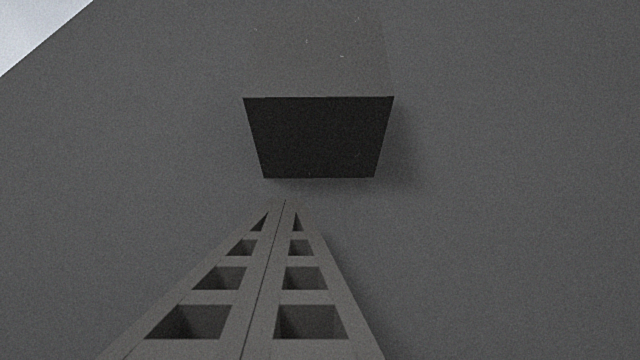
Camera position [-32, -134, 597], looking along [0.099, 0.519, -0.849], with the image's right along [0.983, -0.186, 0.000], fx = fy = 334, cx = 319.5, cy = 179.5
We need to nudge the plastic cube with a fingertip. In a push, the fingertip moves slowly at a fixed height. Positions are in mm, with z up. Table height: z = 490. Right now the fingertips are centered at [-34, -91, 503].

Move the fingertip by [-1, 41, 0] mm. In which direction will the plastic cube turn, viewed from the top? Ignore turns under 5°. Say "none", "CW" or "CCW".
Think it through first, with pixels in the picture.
The push goes from [287, 224] to [269, 123].
In the picture, it goes mostly up.
The center of mass is at [318, 98]. Projected to the push's height, it's at [318, 112].
The push's line passes left of the center of mass.
Pushing up, left of the center of mass, turns it clockwise.
Answer: CW
